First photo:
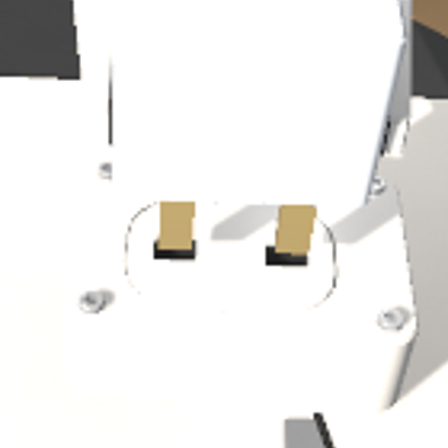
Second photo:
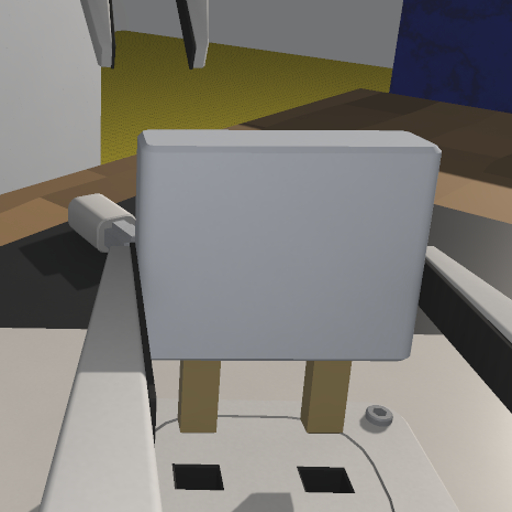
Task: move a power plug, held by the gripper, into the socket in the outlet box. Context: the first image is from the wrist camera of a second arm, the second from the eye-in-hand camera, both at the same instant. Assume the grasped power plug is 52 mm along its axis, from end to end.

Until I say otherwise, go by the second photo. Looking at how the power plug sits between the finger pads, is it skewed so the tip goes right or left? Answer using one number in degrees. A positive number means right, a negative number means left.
0
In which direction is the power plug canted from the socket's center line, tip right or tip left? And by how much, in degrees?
1° right
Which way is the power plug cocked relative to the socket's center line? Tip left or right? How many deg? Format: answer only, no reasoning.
1° right
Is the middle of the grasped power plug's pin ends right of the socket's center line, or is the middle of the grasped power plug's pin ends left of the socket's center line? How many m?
0.0013 m left
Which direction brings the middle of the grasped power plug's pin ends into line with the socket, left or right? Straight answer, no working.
Right
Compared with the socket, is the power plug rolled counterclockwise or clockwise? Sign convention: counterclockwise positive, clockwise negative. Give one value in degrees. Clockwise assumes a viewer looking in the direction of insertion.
2
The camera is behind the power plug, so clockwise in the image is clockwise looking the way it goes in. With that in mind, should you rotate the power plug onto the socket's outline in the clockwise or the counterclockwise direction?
Rotate it in the clockwise direction.
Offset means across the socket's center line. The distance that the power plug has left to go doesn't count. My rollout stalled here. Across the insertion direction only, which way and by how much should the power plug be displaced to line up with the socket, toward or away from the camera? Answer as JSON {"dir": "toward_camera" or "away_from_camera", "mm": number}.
{"dir": "toward_camera", "mm": 4.9}
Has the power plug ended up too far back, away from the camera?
Yes
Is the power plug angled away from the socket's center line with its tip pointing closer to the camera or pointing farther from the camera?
Closer
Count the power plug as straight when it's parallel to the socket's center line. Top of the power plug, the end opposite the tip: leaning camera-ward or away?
Away
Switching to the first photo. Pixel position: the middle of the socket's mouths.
(230, 252)
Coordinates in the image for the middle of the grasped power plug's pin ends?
(233, 245)
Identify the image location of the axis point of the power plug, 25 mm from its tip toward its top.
(244, 145)
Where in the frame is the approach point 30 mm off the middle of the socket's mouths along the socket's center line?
(244, 128)
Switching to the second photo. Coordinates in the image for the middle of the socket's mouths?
(261, 478)
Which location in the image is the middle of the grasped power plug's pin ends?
(258, 428)
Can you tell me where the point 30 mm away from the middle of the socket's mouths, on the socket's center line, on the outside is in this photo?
(277, 327)
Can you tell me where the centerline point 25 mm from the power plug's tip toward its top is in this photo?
(269, 298)
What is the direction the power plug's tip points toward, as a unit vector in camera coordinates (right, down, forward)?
[0.00, 0.96, 0.30]
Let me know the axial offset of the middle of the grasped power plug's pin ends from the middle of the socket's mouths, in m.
0.0065
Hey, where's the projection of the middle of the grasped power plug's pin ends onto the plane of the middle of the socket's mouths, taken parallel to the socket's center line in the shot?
(255, 457)
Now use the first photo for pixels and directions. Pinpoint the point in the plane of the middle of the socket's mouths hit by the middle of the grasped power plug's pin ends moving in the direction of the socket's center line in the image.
(230, 270)
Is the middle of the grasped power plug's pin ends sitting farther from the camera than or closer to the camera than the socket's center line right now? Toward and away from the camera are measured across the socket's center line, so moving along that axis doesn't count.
Closer
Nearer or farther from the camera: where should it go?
farther
